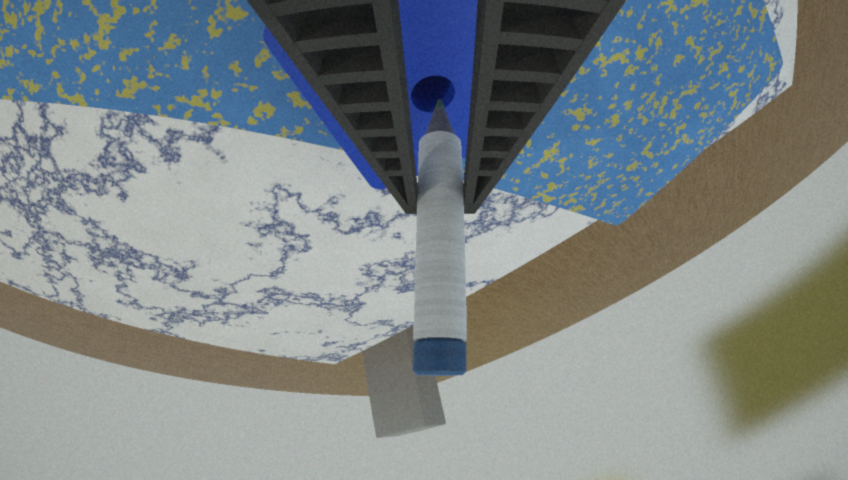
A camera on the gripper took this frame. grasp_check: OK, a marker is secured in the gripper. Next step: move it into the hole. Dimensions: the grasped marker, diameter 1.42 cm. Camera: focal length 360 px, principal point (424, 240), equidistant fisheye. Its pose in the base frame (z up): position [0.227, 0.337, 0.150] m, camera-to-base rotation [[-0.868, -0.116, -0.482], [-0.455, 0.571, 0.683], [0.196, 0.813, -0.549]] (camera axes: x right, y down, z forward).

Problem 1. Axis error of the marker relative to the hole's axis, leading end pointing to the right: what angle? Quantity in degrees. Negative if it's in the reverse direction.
15
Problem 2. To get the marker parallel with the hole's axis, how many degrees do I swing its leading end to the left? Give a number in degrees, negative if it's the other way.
15
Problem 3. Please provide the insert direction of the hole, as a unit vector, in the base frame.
[0.00, 0.00, -1.00]
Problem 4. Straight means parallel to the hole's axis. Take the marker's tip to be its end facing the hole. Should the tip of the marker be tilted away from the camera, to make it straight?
Yes
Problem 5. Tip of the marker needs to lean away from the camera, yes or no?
Yes
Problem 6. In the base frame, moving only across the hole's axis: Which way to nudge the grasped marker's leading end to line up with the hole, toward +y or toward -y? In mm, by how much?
1.6 mm +y
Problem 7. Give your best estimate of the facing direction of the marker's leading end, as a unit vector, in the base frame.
[-0.10, -0.27, -0.96]
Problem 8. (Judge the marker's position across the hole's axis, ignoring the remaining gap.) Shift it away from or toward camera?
Away
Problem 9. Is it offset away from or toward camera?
Toward
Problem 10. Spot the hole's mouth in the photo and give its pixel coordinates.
(433, 94)
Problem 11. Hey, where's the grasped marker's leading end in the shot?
(439, 100)
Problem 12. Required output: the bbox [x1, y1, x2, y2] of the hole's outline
[410, 75, 454, 112]
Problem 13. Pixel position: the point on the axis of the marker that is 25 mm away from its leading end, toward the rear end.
(440, 153)
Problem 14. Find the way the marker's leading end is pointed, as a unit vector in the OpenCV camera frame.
[0.02, -0.92, 0.39]
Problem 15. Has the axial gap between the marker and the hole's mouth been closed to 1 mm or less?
no
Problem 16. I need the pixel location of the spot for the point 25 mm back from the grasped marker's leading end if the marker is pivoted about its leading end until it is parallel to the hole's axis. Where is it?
(457, 143)
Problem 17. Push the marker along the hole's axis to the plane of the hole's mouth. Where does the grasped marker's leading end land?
(435, 91)
